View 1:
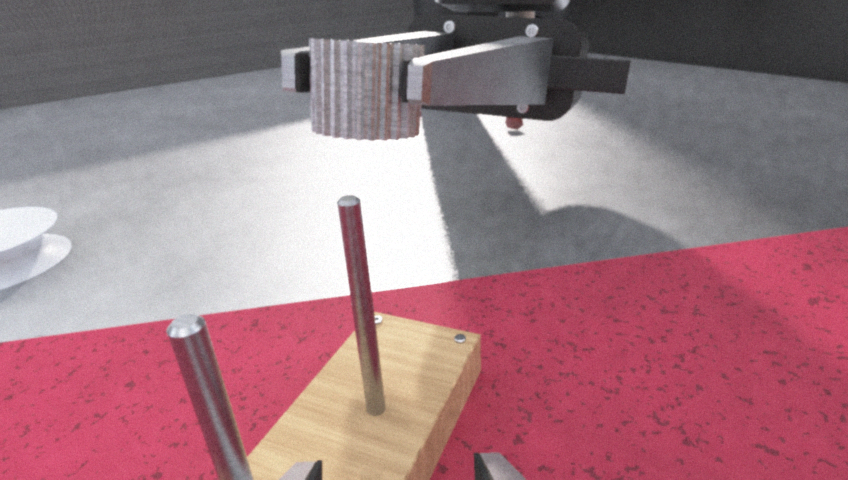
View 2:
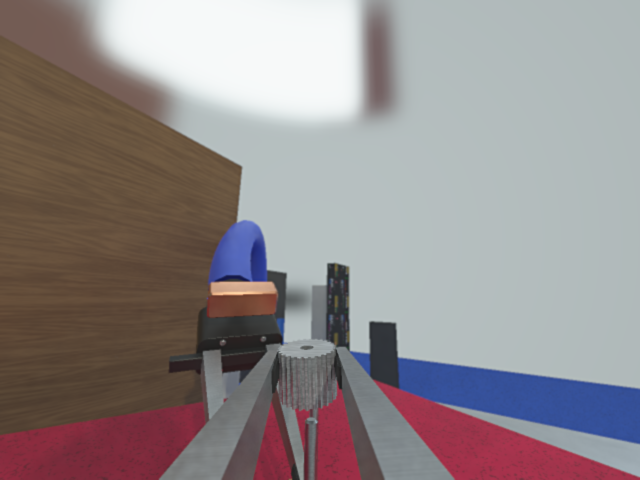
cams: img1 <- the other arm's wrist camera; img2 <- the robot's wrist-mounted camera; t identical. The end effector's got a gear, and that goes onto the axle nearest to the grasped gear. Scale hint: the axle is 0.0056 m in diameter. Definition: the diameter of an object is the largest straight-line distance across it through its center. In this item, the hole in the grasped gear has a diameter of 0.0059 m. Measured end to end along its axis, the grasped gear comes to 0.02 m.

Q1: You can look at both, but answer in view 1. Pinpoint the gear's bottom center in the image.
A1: (366, 131)
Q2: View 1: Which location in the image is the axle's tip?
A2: (348, 197)
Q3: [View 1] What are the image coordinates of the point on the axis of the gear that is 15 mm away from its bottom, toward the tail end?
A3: (367, 63)
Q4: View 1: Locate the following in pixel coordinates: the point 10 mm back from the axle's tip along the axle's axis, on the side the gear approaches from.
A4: (342, 156)
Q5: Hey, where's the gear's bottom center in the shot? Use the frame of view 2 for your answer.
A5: (308, 394)
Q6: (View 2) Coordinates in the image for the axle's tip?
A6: (311, 419)
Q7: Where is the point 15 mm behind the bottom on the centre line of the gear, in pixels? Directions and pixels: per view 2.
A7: (307, 358)
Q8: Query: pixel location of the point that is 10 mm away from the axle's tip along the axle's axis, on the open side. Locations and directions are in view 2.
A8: (311, 394)
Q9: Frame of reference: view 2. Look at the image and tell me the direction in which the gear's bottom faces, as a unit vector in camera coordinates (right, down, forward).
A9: [0.03, 1.00, -0.07]
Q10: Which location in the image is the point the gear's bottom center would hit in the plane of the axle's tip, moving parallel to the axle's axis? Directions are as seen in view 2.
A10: (307, 428)
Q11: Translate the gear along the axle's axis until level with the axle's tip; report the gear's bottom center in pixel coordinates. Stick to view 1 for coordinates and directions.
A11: (371, 183)
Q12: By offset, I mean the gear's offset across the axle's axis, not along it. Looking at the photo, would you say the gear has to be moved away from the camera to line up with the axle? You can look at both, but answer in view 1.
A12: No
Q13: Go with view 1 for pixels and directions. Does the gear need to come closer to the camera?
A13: Yes.
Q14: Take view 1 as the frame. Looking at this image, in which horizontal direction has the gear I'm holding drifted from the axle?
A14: To the right.
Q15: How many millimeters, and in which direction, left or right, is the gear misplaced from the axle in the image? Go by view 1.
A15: 5.9 mm, right
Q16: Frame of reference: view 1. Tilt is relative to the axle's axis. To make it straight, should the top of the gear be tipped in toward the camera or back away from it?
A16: It should be tipped 6 degrees in toward the camera.
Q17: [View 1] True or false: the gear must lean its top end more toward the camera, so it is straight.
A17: True
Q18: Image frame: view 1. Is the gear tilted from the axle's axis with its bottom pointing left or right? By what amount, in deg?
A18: Left, 7°
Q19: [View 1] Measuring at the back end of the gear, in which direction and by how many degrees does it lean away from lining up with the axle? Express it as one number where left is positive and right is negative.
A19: -7°
